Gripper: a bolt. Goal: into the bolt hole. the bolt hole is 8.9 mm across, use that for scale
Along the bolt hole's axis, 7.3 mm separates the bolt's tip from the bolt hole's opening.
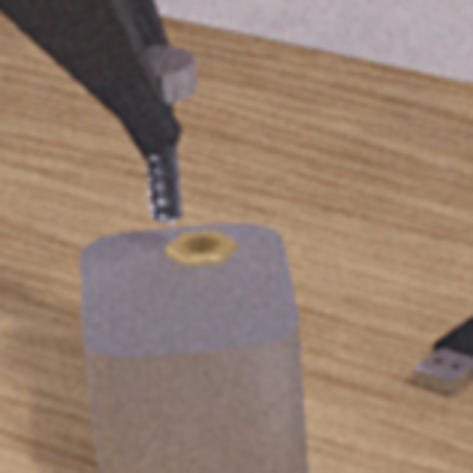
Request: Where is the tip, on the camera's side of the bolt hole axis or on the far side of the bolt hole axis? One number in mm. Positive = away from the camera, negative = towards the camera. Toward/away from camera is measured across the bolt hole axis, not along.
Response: +1
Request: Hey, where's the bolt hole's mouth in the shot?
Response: (201,244)
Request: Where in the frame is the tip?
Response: (167,216)
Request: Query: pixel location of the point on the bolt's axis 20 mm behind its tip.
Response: (160,138)
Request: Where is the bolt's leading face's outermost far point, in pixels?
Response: (166,209)
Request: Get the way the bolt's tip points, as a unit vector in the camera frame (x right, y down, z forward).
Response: [0.03, 0.84, 0.55]
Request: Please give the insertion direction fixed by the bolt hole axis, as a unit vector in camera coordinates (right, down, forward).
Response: [0.03, 0.84, 0.55]
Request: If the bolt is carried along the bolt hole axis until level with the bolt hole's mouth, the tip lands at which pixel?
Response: (169,244)
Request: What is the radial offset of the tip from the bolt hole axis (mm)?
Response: 7
